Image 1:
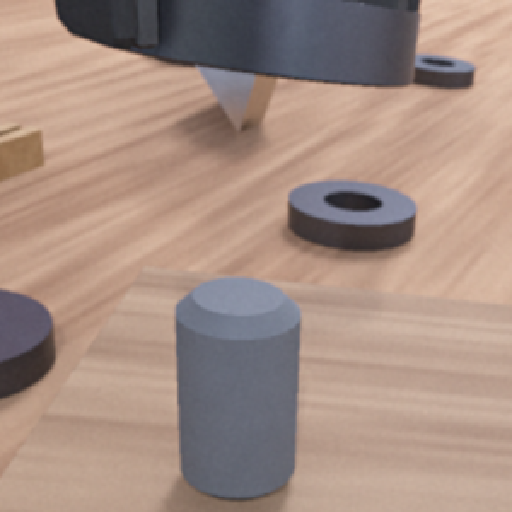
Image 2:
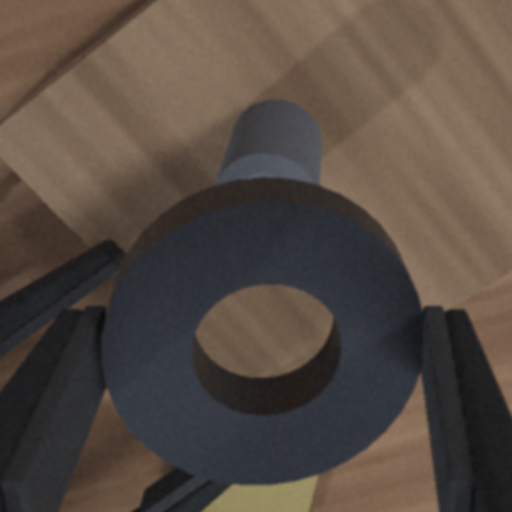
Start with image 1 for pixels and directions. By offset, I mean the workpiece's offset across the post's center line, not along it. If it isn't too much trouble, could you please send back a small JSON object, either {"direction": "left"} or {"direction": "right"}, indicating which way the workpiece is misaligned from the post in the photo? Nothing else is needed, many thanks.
{"direction": "right"}
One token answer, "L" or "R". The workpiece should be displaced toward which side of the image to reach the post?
L
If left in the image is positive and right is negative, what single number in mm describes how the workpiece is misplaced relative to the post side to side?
-1.7 mm
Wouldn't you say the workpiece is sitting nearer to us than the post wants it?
No
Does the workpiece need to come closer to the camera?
Yes.
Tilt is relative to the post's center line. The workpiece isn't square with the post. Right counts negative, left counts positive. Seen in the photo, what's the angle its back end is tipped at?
-3.0°
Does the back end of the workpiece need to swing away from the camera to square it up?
No
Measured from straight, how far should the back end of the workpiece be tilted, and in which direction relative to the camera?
7.9°, toward the camera
